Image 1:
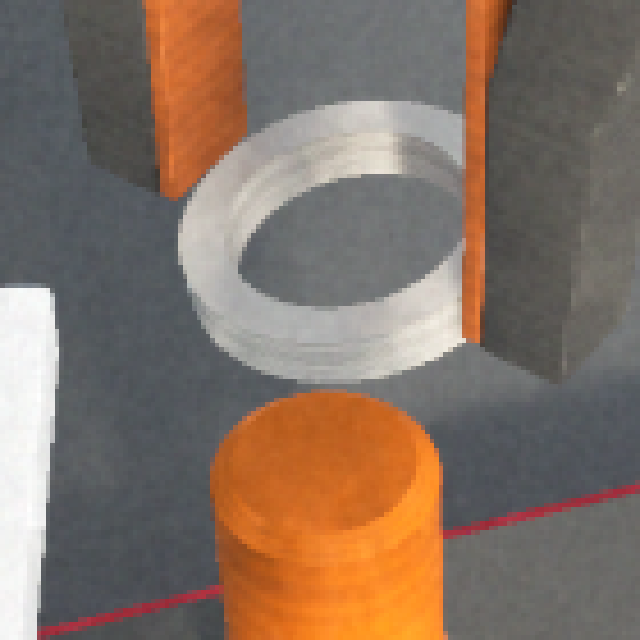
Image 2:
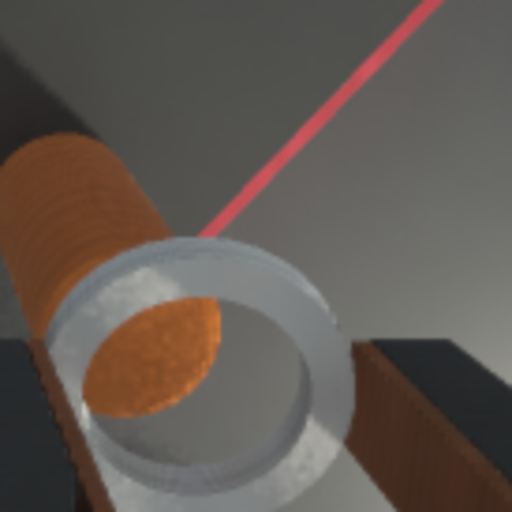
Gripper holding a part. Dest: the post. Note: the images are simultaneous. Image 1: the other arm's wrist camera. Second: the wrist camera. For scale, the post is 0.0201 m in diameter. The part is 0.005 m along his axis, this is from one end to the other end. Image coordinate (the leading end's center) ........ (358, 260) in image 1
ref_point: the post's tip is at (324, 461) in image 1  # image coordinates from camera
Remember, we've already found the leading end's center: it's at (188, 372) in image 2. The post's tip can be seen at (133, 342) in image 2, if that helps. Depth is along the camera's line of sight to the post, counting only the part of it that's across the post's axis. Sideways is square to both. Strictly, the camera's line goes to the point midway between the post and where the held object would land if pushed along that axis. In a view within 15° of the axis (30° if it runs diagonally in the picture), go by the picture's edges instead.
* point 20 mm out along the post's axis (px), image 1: (313, 300)
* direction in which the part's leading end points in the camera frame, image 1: [0.18, 0.66, 0.73]
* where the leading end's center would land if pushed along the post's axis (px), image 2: (141, 291)
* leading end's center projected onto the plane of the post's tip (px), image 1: (366, 420)

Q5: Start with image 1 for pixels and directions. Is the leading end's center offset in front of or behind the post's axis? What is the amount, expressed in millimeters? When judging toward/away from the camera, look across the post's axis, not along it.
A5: 4.4 mm behind

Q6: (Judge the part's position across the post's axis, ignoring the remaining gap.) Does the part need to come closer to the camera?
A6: Yes.

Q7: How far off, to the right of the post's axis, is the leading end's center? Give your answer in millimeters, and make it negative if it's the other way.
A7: +3.9

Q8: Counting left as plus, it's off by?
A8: -3.9 mm

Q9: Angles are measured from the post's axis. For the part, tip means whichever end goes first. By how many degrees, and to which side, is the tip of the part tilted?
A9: 8.2° to the right
